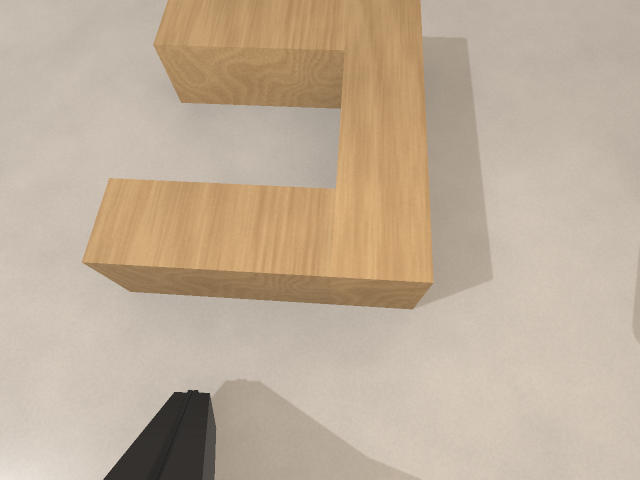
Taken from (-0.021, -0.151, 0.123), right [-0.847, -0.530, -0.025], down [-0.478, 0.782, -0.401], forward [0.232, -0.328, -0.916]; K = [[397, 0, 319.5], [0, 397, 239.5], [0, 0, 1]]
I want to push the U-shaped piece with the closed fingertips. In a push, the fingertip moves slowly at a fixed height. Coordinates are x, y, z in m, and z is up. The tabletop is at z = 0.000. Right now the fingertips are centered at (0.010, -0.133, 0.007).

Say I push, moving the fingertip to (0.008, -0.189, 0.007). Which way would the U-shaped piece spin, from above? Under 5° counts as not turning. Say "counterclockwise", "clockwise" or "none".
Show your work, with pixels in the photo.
The push goes from (197, 407) to (314, 248).
In the photo, it goes mostly up.
The center of mass is at (303, 140). Projected to the push's height, it's at (304, 153).
The push's line passes right of the center of mass.
Pushing up, right of the center of mass, turns it counterclockwise.
Answer: counterclockwise
